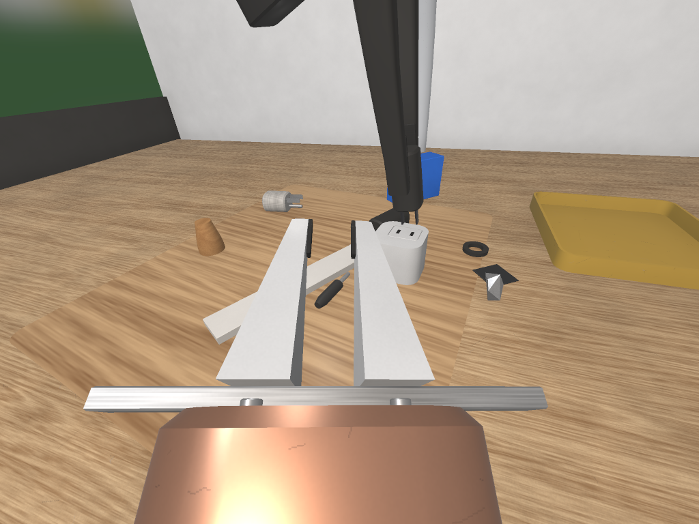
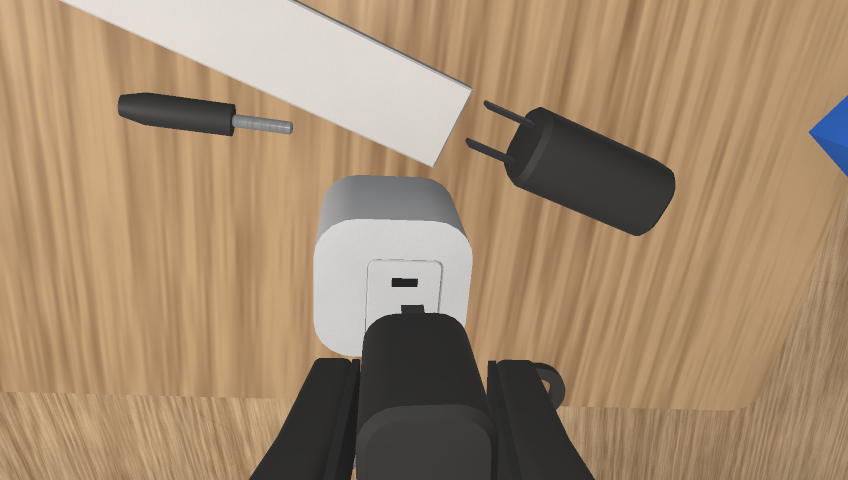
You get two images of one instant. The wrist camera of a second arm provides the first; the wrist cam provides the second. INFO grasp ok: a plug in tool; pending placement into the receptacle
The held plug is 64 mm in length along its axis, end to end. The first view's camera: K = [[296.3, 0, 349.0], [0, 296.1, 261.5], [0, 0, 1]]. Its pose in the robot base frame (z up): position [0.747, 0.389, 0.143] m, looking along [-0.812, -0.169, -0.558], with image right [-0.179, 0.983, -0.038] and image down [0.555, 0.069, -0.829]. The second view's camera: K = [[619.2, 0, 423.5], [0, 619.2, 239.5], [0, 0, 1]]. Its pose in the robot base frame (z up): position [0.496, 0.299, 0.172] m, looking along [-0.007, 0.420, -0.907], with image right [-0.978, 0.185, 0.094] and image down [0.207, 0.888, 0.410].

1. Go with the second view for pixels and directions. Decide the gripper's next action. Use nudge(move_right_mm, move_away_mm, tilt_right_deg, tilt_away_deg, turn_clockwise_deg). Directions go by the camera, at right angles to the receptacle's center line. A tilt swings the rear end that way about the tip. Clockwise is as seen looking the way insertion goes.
nudge(-1.5, -3.7, 1, 9, 3)
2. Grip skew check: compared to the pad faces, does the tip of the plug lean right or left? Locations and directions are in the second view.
left
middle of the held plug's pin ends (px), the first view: (410, 223)
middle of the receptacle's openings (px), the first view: (405, 232)
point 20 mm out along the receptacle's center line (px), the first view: (406, 212)
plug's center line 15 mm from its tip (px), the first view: (408, 207)
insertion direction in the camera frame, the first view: [0.04, 0.83, 0.56]
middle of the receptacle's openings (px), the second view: (403, 301)
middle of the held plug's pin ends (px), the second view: (412, 327)
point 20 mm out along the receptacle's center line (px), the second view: (408, 339)
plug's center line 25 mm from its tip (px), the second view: (417, 368)
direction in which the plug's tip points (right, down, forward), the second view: [-0.06, -0.27, 0.96]
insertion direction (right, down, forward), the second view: [-0.09, -0.41, 0.91]
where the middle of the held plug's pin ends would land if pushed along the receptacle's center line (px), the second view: (410, 311)
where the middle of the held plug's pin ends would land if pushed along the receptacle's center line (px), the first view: (409, 232)
